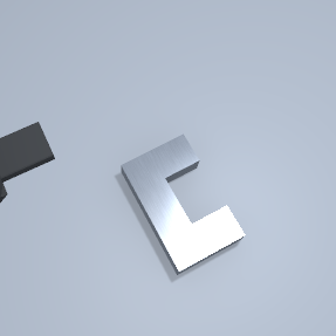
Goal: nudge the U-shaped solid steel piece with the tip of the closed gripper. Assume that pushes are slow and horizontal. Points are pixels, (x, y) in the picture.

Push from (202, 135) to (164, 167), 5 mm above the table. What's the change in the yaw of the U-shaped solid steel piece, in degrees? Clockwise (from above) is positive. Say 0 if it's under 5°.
-27
